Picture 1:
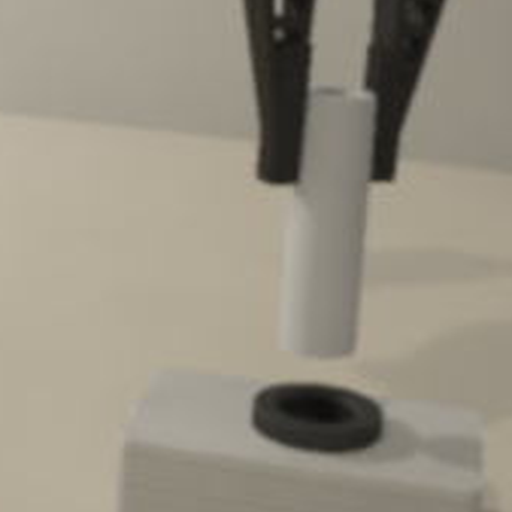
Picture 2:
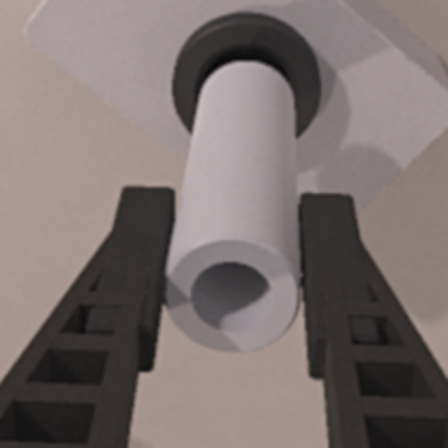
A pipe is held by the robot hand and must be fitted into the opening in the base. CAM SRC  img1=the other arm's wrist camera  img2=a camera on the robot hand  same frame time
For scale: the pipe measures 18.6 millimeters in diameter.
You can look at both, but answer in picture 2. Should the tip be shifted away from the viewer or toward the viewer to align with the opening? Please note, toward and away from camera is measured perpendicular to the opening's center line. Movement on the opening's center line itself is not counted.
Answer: Away
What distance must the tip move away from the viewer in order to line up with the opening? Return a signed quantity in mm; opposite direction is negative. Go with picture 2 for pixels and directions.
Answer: 4
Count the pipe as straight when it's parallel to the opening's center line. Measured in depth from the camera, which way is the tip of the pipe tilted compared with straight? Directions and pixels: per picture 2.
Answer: Away from the camera
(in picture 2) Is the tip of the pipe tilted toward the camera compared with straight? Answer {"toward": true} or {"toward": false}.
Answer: {"toward": false}
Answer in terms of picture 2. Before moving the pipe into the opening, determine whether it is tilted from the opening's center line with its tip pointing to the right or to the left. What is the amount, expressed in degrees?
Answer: 1 degree right
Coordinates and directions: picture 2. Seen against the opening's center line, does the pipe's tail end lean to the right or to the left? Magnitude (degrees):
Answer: 1 degree left
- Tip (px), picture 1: (317, 346)
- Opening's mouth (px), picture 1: (318, 405)
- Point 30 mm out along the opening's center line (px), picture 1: (333, 286)
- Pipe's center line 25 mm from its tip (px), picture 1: (325, 245)
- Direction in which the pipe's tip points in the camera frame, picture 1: [-0.05, 0.96, 0.26]
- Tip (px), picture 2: (246, 105)
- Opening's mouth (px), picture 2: (246, 91)
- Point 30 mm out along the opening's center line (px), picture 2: (244, 163)
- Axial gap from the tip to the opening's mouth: 14 mm
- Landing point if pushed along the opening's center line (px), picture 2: (247, 76)
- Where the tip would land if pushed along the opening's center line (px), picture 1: (311, 400)
